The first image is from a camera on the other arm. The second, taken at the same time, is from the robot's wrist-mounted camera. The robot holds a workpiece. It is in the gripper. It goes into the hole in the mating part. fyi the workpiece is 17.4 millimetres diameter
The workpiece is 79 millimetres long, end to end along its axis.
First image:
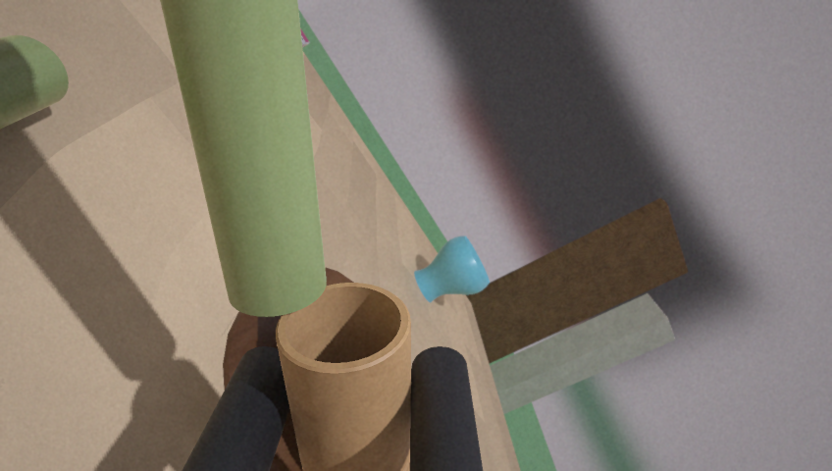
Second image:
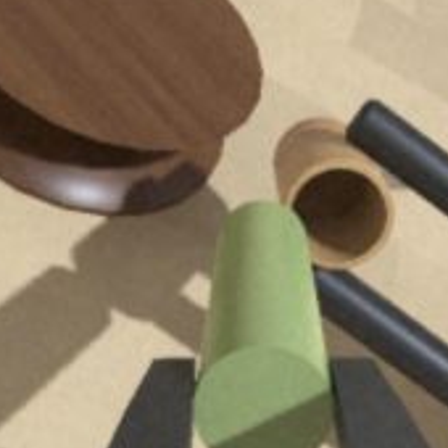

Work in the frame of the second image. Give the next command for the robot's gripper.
Shift the workpiece 16 mm right and 2 mm to the near side. Then push it straight in.

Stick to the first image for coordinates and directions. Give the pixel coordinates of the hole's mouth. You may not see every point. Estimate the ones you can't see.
(344, 320)

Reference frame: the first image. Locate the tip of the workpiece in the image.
(278, 286)

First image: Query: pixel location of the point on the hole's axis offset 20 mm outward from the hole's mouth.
(333, 214)

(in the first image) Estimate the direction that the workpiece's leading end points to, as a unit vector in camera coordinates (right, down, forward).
[-0.01, 0.88, 0.48]

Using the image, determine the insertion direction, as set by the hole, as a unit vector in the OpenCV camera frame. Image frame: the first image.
[0.00, 0.86, 0.51]

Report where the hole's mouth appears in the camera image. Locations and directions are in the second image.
(338, 215)

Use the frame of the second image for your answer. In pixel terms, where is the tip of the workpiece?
(262, 243)

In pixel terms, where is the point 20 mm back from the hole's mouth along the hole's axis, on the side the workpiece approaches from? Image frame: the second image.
(349, 245)

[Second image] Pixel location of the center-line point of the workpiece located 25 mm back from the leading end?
(262, 281)

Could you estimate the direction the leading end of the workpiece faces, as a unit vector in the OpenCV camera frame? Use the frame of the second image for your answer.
[0.02, -0.30, 0.95]

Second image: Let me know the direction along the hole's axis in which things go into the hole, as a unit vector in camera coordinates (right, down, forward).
[0.00, -0.33, 0.94]

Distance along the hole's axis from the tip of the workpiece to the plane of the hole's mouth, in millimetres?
0 mm

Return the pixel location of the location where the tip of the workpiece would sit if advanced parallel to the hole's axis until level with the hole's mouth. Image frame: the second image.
(262, 242)

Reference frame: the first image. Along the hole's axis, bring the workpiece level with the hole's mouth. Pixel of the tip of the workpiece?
(278, 288)

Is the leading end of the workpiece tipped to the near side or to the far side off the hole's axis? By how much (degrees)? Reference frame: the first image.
near side, 2°

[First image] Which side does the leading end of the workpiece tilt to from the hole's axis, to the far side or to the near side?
near side
